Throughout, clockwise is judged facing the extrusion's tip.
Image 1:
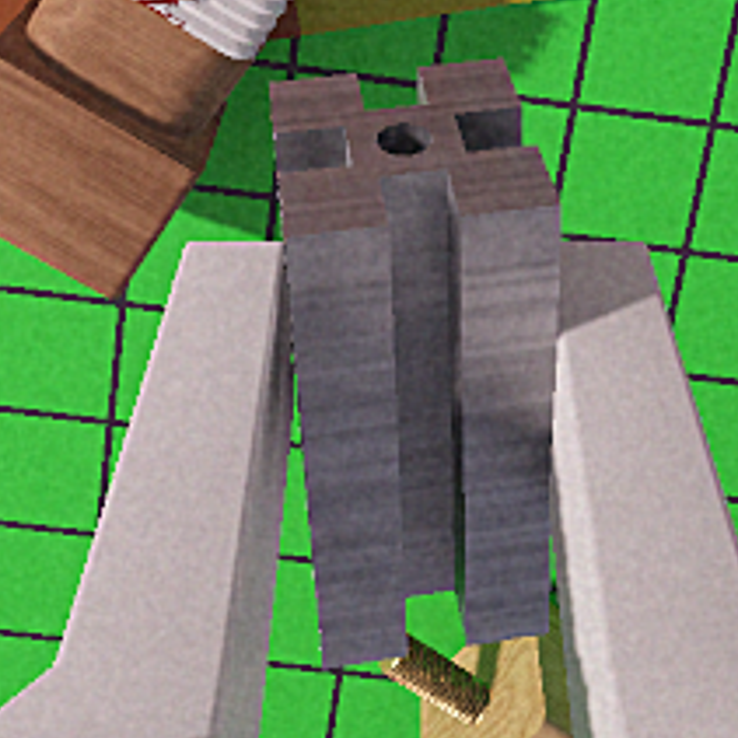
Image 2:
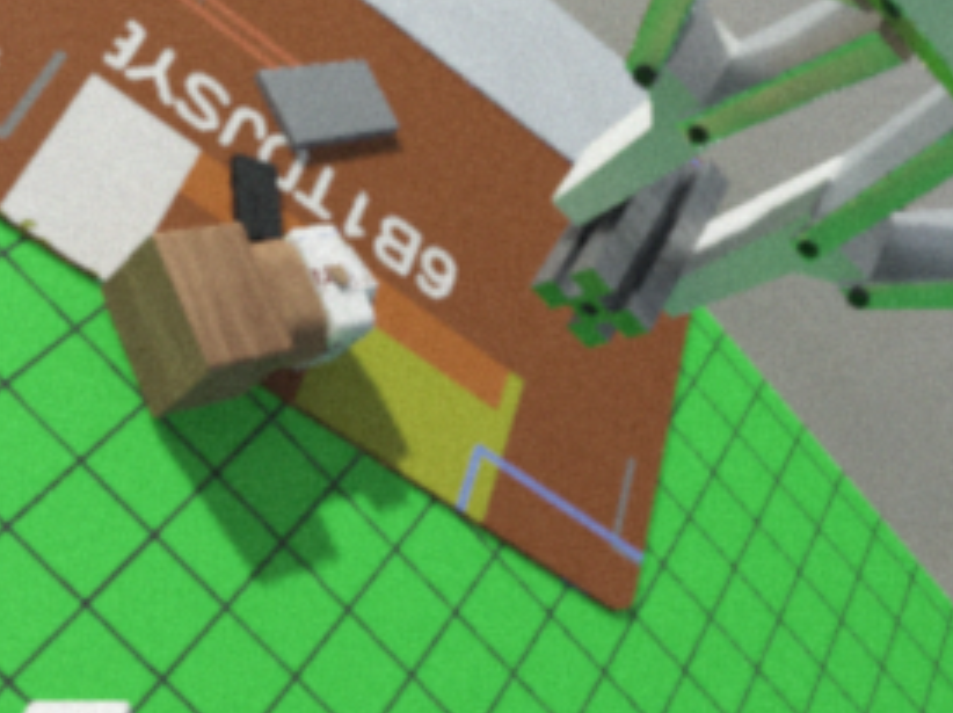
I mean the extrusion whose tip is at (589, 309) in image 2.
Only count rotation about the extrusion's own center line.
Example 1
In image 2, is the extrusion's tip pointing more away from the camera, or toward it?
toward

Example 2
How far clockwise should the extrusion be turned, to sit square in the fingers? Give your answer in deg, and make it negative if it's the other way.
-9
